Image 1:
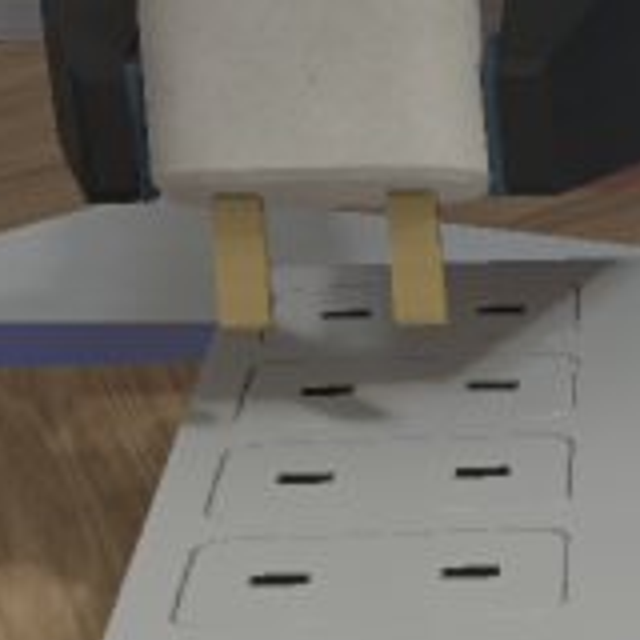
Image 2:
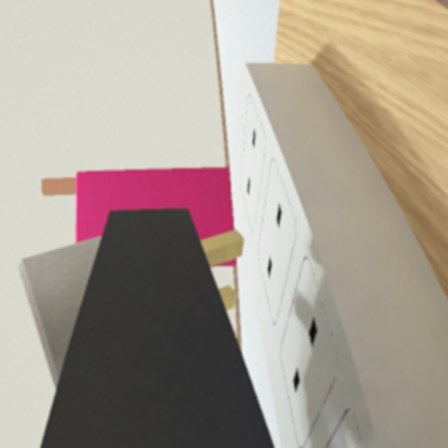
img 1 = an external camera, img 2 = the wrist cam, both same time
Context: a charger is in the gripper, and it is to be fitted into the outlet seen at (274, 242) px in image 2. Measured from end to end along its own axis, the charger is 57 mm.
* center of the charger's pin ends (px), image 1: x=334, y=326
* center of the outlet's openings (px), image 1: x=394, y=475
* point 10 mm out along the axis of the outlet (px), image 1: x=386, y=399
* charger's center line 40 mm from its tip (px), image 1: x=310, y=14
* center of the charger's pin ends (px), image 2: x=236, y=270
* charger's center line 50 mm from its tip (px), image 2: x=62, y=326
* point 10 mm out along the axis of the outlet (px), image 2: x=243, y=243
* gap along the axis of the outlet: 15.2 mm
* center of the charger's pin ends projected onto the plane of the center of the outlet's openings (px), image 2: x=289, y=268
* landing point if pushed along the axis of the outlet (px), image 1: x=347, y=439
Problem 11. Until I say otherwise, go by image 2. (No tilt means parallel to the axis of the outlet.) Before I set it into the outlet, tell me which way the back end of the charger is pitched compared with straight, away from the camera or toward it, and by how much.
Toward the camera by 15°
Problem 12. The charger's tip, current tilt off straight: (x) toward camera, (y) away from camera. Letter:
y
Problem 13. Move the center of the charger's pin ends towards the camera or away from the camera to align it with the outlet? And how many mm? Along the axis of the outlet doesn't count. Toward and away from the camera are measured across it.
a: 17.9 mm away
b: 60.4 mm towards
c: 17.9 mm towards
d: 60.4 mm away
a
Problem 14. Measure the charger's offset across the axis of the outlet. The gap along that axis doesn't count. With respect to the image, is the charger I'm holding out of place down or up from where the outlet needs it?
down
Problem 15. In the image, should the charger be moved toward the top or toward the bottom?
Top
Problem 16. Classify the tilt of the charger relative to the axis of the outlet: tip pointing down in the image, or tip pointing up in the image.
up
